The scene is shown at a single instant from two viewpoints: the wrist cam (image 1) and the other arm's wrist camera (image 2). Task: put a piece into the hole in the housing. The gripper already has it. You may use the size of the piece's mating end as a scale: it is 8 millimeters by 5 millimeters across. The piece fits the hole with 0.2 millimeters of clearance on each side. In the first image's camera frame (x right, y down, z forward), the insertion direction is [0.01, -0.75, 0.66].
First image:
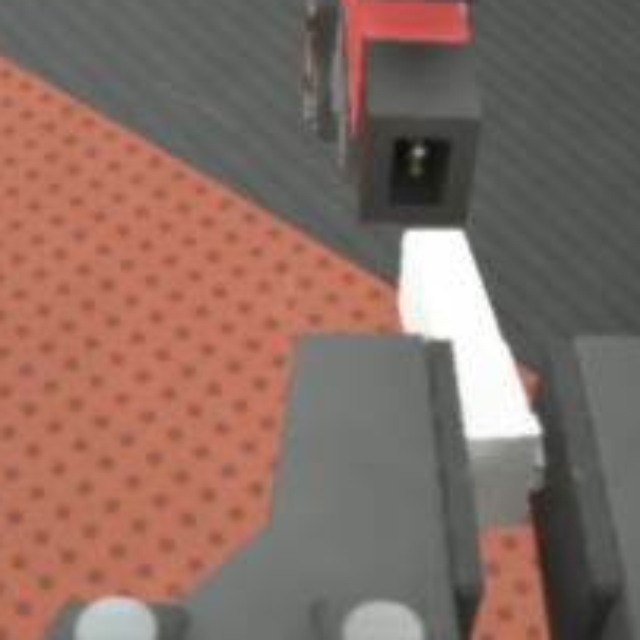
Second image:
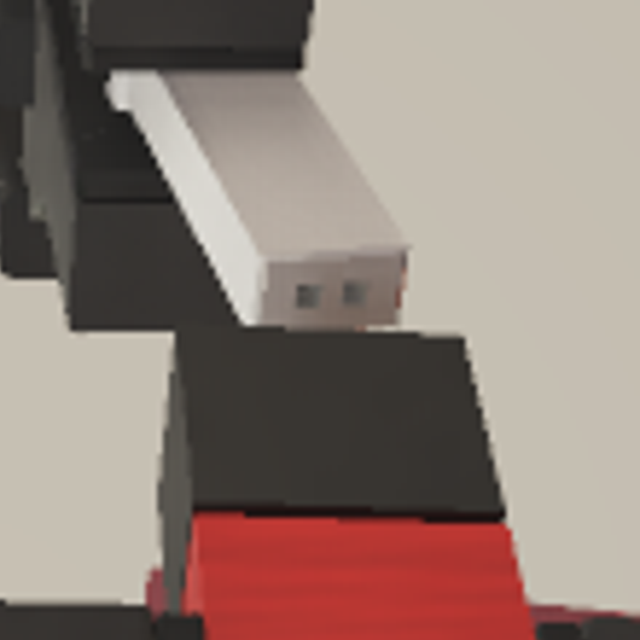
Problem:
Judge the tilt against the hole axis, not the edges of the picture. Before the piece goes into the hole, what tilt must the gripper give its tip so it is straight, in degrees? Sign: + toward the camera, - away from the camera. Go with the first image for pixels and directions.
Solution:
+10°
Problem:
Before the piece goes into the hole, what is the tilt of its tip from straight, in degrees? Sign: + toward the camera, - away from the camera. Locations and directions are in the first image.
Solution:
-10°
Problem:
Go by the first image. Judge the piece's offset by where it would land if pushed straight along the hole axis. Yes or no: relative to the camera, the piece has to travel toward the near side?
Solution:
Yes
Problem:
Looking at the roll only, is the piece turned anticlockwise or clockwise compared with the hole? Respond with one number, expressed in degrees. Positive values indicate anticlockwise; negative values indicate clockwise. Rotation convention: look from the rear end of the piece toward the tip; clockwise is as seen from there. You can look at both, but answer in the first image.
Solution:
0
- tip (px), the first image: (429, 267)
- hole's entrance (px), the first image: (419, 172)
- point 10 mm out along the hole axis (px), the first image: (427, 246)
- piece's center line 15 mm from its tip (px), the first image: (461, 371)
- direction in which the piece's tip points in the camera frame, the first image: [-0.08, -0.62, 0.78]
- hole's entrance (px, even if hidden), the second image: (307, 416)
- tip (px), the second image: (331, 295)
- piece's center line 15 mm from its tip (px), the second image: (248, 153)
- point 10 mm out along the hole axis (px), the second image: (286, 289)
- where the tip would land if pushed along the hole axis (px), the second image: (355, 424)
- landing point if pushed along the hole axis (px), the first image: (420, 191)
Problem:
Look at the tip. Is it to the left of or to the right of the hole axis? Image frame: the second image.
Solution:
right
